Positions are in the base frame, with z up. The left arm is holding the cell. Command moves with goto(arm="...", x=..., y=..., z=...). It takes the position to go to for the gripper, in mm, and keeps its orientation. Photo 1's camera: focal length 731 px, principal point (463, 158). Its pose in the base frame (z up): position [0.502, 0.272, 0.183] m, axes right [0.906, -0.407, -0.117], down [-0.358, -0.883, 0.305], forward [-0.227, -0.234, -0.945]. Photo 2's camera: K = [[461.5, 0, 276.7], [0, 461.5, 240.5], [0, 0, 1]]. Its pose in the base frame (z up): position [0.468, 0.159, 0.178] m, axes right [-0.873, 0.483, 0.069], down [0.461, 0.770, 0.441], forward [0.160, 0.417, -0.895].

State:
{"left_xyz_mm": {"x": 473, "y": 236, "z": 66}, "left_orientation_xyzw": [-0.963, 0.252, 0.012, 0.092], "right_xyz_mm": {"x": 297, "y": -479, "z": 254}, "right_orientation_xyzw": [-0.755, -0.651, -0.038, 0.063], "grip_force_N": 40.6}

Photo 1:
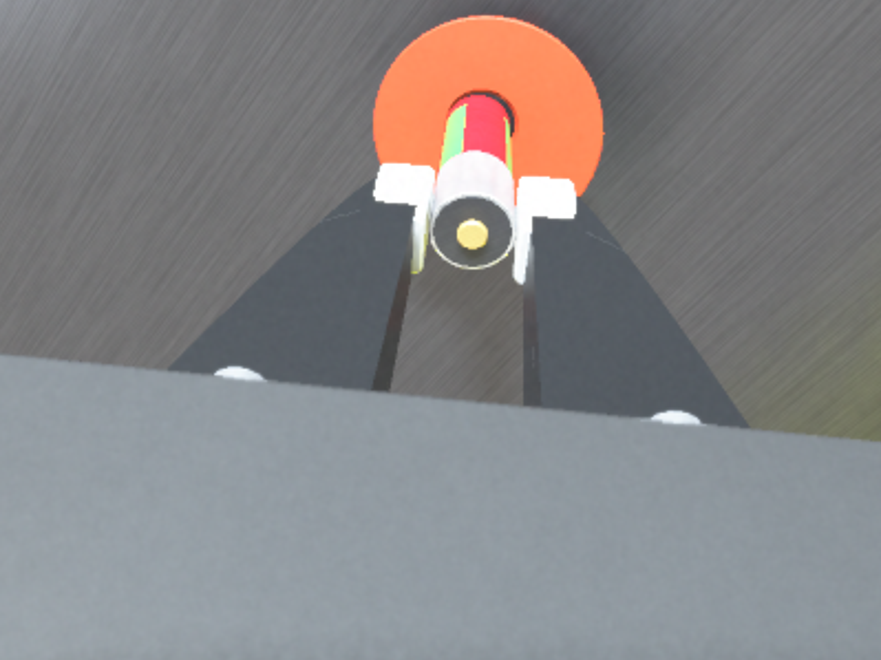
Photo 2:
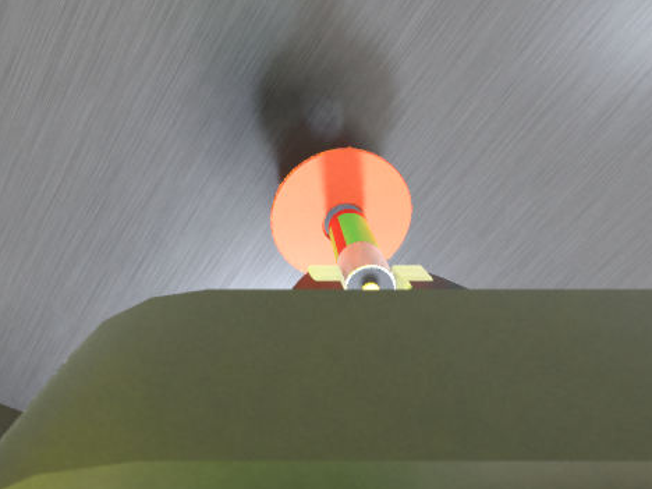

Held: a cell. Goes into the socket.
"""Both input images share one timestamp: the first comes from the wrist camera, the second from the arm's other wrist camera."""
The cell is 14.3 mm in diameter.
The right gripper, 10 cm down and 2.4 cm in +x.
goto(arm="right", x=321, y=-479, z=154)
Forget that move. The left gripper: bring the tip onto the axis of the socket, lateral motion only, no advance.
goto(arm="left", x=473, y=235, z=66)
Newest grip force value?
40.6 N
